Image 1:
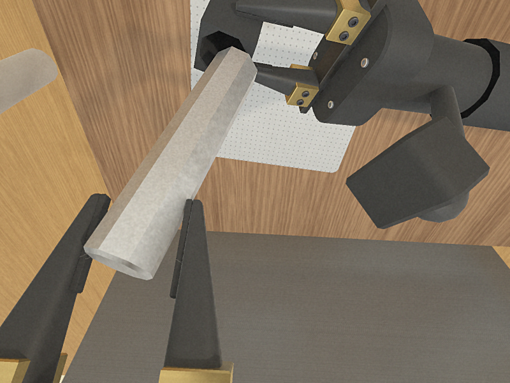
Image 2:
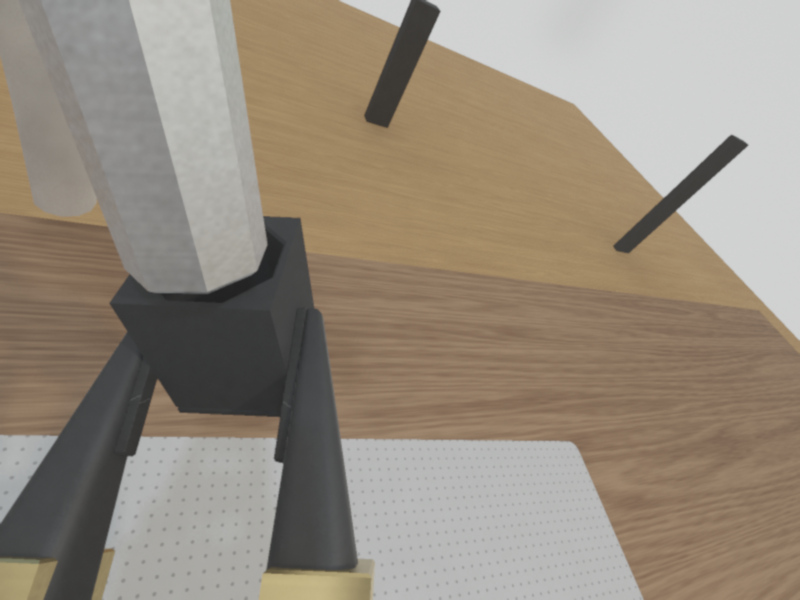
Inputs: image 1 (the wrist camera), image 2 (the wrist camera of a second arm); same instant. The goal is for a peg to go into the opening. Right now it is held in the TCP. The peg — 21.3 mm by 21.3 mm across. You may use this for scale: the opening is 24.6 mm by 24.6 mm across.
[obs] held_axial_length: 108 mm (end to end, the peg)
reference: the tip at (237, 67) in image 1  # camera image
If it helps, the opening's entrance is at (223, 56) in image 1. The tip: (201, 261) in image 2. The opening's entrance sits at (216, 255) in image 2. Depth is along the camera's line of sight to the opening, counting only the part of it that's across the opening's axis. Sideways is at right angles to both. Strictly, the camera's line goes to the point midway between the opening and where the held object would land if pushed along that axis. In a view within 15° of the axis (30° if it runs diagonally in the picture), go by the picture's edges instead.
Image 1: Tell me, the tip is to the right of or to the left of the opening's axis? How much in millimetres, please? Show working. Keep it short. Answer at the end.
Tip at (237, 67), opening at (223, 56)
Gap along the axis ≈ 5.6 mm
Pushed straight in, it lands at (239, 60)
Its miss has a component of 16.4 px to the right
Scale that way ≈ 1.98 px/mm
Offset = 16.4 / 1.98 = 8.3 mm
Answer: Right, 8.3 mm
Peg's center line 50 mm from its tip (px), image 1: (196, 136)
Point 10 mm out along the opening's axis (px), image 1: (218, 69)
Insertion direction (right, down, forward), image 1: [0.17, -0.86, 0.47]
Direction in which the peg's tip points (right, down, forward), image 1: [0.31, -0.80, 0.50]
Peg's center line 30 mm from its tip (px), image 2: (151, 71)
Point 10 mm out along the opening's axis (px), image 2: (201, 213)
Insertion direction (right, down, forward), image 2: [-0.04, 0.70, 0.71]
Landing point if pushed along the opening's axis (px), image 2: (210, 284)
